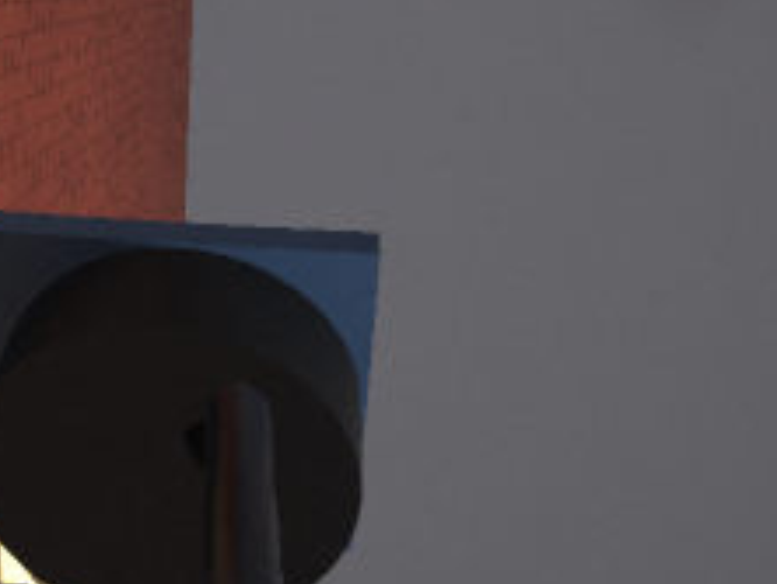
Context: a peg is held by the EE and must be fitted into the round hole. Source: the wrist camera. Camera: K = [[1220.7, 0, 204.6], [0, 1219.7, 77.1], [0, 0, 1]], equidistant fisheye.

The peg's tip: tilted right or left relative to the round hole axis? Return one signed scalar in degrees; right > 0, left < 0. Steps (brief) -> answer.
Tip at (236,391)
30 mm back along its center line: (240,537)
If it were straight, that would be at (215,543)
The difference has a component of 24.2 px right
At about 8.89 px/mm, that's 24.2 / 8.89 = 2.7 mm
Its tail end leans asin(2.7 / 30) = 5° that way, so its tip points left
Final answer: -5
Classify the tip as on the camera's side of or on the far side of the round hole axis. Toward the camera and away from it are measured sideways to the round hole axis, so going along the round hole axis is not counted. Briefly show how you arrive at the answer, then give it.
Tip at (236,391), round hole at (211,446)
Gap along the axis ≈ 14.4 mm
Pushed straight in, it lands at (244,332)
Its miss has a component of 117.0 px towards the camera
Scale that way ≈ 5.41 px/mm
Offset = 117.0 / 5.41 = 21.6 mm
Final answer: camera's side
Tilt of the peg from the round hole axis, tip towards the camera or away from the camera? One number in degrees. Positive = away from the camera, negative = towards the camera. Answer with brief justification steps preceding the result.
Tip at (236,391)
30 mm back along its center line: (240,537)
If it were straight, that would be at (215,543)
The difference has a component of 8.9 px towards the camera
At about 6.34 px/mm, that's 8.9 / 6.34 = 1.4 mm
Its tail end leans asin(1.4 / 30) = 3° that way, so its tip points away from the camera
Final answer: 3
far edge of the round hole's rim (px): (208,469)
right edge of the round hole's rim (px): (243,450)
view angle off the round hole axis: 39°
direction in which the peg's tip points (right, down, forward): [0.01, -0.33, 0.94]
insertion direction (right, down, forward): [0.10, -0.36, 0.93]
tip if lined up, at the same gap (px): (202,507)
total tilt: 6°
